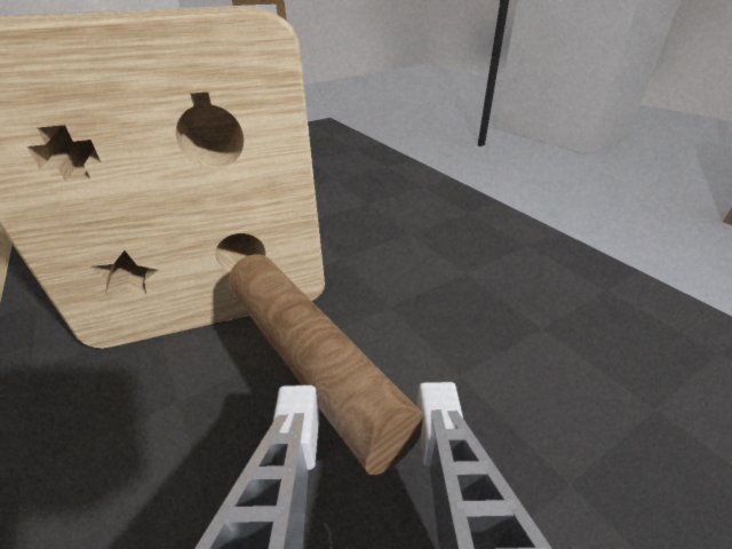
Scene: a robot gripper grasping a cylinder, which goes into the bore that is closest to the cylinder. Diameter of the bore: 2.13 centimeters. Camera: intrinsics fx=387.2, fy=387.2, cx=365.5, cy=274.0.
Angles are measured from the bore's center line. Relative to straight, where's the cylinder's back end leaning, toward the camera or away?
It's leaning toward the camera.
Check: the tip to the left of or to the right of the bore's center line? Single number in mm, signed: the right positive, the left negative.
3
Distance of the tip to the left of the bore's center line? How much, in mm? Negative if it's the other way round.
-3
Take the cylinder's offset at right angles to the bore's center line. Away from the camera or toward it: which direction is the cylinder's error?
Away from the camera.
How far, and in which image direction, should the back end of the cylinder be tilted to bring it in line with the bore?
18° to the left
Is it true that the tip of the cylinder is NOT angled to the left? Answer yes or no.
no
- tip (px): (252, 276)
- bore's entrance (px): (241, 254)
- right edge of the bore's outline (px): (265, 251)
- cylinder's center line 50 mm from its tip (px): (313, 346)
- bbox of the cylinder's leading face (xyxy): [228, 254, 275, 297]
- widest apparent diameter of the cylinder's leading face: 50 px
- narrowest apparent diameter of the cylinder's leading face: 39 px
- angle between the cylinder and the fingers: 36 degrees
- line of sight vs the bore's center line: 32 degrees
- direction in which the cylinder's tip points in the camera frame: [-0.60, -0.46, 0.66]
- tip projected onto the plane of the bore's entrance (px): (249, 257)
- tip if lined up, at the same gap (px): (243, 273)
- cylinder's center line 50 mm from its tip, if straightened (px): (267, 366)
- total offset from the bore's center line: 4 mm
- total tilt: 18 degrees
